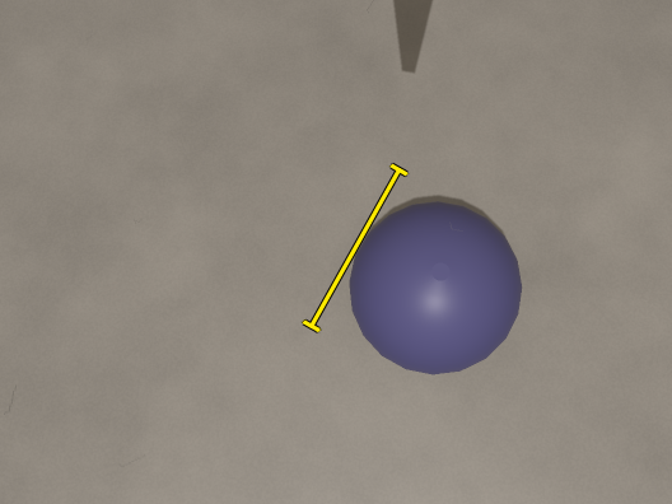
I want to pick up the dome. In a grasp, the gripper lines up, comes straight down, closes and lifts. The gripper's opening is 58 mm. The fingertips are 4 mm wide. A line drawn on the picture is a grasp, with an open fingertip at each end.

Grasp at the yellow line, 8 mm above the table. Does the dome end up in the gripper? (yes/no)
no
